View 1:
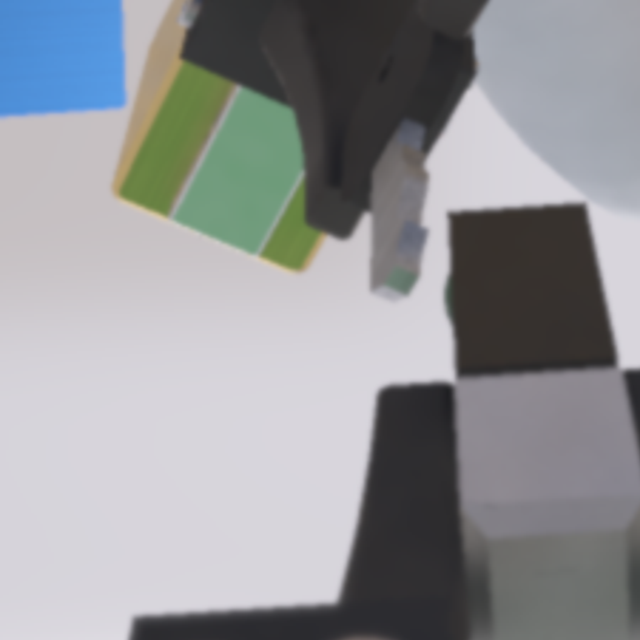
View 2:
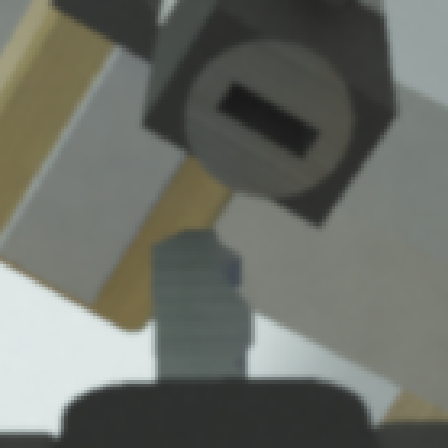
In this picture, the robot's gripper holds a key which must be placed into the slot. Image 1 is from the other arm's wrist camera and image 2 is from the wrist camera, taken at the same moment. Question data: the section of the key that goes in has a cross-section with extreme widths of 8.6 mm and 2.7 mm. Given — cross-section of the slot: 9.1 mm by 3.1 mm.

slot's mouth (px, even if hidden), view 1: (521, 296)
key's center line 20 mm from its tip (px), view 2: (208, 351)

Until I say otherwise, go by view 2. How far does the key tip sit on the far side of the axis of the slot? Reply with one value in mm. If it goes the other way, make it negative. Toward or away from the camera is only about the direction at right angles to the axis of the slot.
9.9
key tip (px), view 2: (200, 242)

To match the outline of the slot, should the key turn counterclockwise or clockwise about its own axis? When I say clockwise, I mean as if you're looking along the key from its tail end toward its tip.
clockwise

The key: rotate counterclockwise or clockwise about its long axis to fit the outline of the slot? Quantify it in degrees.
clockwise, 32 degrees

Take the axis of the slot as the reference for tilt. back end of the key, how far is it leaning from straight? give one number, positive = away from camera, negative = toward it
+2°

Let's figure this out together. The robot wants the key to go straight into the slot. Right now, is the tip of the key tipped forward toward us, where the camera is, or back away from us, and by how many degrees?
Forward toward us, 2 degrees.
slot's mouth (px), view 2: (268, 120)

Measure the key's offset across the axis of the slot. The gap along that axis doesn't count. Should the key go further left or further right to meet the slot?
right
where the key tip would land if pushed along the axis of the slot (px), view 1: (401, 304)
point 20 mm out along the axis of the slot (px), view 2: (266, 206)
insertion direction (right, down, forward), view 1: [0.01, 0.44, -0.90]
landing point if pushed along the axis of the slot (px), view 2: (202, 221)
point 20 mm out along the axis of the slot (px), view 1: (510, 206)
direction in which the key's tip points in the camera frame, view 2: [0.00, -0.47, 0.88]
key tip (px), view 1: (401, 280)
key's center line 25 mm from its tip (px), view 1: (401, 158)

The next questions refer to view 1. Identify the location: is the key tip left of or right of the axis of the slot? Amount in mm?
left, 11.3 mm

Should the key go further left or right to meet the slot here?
right
